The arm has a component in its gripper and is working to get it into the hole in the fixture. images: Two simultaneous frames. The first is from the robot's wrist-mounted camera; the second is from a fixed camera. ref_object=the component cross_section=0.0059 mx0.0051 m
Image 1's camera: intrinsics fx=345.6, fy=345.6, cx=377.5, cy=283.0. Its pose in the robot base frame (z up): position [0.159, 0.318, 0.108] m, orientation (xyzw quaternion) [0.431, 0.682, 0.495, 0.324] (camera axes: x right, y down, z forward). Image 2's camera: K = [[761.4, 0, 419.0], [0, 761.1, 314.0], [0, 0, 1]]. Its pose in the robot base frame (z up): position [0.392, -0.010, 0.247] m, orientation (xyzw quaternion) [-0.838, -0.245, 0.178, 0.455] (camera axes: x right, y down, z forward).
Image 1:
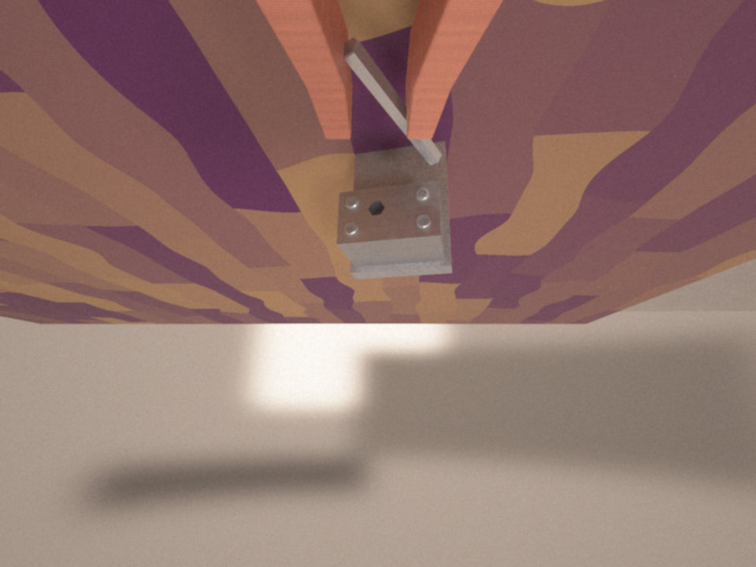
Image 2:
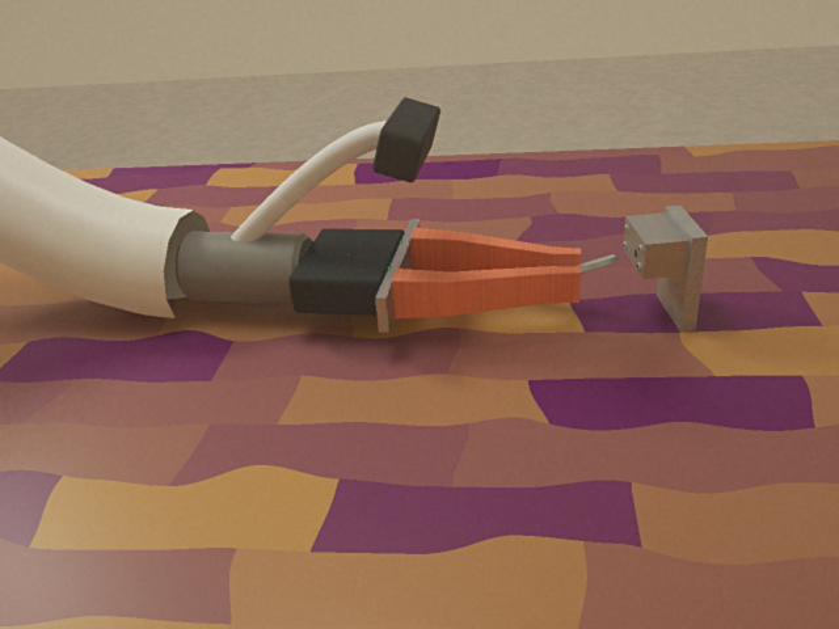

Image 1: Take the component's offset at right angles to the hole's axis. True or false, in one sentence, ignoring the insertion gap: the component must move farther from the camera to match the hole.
False, it must not move farther from the camera.
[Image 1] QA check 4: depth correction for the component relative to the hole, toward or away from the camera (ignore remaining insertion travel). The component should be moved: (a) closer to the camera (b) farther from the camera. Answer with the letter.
a
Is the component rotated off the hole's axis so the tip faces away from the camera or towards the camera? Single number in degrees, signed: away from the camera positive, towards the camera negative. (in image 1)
-5
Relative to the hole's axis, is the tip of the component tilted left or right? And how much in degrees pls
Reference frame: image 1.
Right, 19 degrees
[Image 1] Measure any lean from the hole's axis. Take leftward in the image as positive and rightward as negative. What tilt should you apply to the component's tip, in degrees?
19°
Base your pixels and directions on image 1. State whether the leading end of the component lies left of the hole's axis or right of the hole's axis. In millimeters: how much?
Right, 24 mm
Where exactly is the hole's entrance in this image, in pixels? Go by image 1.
[376, 208]
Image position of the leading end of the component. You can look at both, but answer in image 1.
[434, 158]
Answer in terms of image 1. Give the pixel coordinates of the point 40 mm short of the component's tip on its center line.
[367, 71]
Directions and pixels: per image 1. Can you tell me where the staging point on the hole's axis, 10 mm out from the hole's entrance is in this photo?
[369, 193]
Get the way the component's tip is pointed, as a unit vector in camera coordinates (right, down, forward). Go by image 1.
[0.55, 0.27, 0.79]
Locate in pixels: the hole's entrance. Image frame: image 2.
[635, 253]
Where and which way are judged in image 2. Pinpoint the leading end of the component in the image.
[614, 259]
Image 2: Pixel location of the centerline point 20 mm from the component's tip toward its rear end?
[586, 267]
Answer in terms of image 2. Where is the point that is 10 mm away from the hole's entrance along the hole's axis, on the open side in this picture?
[618, 255]
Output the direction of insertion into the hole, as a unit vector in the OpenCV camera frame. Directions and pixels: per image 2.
[1.00, -0.10, 0.01]
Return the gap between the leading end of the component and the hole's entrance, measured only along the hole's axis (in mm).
5 mm
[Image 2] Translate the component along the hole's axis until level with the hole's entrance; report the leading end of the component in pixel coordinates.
[623, 258]
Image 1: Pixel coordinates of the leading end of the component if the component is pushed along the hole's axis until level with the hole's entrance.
[435, 167]
